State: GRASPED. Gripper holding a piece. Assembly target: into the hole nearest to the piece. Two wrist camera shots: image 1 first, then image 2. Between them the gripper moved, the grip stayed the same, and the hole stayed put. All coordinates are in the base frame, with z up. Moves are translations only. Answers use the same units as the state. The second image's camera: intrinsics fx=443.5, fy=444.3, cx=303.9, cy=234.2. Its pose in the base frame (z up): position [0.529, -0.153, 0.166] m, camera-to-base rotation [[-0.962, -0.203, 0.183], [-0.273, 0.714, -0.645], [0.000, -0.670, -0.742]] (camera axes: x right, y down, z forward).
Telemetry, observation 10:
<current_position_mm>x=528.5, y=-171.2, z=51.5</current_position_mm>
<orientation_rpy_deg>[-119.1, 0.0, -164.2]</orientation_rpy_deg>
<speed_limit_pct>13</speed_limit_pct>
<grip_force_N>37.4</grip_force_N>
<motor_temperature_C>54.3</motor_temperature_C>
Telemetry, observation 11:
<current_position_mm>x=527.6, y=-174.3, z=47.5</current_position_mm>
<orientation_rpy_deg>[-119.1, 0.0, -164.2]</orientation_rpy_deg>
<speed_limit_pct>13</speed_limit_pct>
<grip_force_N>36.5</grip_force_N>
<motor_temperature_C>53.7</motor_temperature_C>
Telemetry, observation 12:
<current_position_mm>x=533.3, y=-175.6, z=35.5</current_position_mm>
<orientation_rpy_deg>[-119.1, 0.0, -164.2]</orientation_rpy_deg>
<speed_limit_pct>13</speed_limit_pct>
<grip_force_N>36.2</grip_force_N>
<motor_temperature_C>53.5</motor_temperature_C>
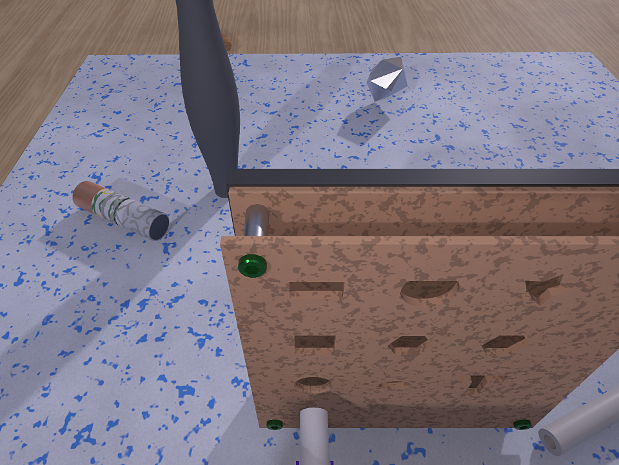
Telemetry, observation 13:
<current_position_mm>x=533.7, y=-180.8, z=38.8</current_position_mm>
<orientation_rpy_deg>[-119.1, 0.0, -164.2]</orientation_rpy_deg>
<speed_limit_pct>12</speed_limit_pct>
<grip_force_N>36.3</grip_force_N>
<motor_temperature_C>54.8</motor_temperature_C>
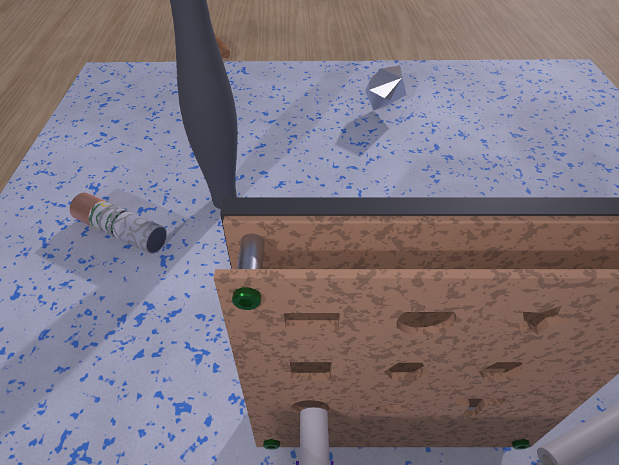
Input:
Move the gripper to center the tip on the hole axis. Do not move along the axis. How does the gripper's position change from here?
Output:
x=1.0, y=0.3, z=0.0
